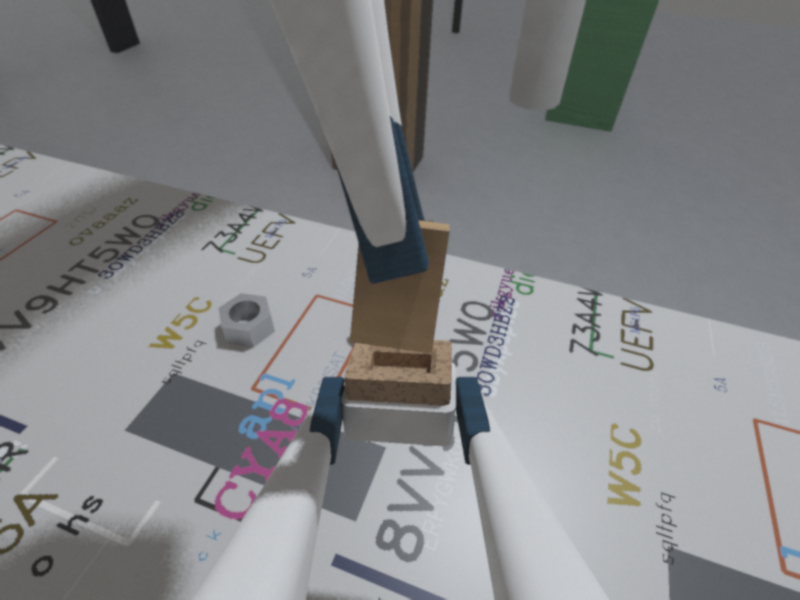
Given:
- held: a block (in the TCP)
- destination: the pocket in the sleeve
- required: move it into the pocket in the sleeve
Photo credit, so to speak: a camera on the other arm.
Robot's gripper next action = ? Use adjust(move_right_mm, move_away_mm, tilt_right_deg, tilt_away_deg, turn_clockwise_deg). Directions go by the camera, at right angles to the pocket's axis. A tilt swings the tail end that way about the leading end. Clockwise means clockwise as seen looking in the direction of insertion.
adjust(2.0, 35.0, -7, -10, 0)
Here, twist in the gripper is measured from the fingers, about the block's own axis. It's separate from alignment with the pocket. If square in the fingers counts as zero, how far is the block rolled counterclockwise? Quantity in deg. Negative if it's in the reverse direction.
0
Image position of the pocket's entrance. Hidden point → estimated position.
(400, 358)
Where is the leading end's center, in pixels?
(392, 340)
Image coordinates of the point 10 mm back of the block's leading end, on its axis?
(397, 296)
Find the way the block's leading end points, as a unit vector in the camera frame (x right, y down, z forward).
[-0.11, 0.95, 0.29]
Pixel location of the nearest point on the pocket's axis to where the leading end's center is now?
(400, 274)
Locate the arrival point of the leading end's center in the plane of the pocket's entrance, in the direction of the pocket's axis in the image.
(394, 439)
